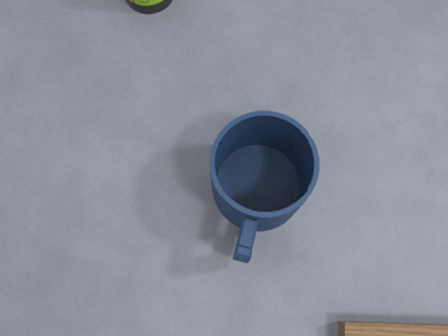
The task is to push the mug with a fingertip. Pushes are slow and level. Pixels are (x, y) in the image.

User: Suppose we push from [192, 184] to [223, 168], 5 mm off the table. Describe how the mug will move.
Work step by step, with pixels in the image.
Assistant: In the image, it goes mostly right.
The center of mass is at [258, 184]. Projected to the push's height, it's at [256, 191].
The push's line passes above the center of mass.
Pushing right, above the center of mass, turns it clockwise.
Answer: It slides, and turns clockwise by about 20° (seen from above).
